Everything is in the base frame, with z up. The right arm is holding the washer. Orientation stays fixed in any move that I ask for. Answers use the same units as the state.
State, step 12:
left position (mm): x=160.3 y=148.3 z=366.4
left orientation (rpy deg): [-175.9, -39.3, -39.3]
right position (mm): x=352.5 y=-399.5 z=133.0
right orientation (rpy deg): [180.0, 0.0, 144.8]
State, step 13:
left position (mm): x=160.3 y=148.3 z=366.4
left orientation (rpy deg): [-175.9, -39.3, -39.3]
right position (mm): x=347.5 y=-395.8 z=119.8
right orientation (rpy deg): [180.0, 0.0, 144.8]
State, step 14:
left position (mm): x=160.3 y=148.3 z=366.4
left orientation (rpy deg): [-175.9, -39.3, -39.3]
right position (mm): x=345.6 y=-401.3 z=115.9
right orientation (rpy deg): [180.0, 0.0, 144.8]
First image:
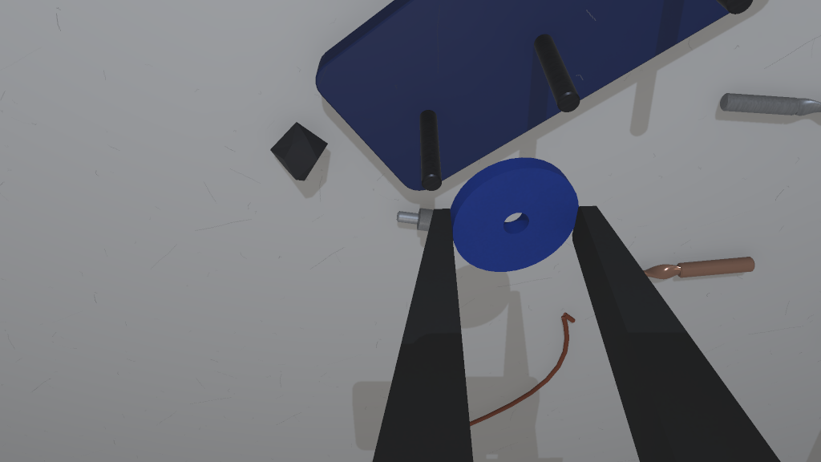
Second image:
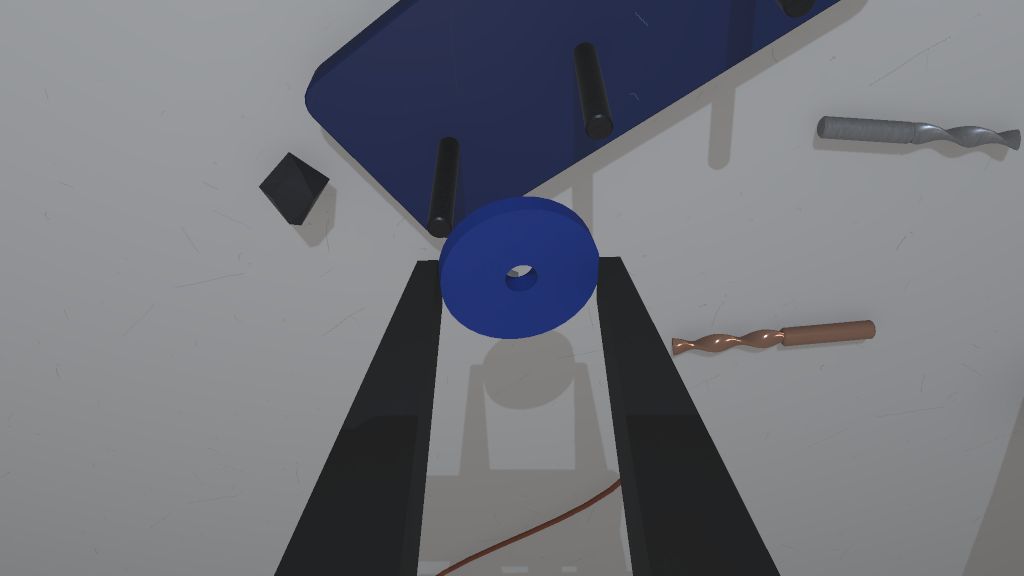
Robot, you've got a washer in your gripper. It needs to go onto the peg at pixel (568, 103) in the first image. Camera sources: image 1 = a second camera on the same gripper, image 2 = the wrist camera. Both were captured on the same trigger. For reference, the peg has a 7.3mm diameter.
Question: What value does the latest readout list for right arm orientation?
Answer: [180.0, 0.0, 144.8]
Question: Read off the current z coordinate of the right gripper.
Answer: 115.9
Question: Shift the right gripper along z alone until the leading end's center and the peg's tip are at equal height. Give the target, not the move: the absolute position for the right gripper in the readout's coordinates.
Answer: x=345.6 y=-401.3 z=81.9
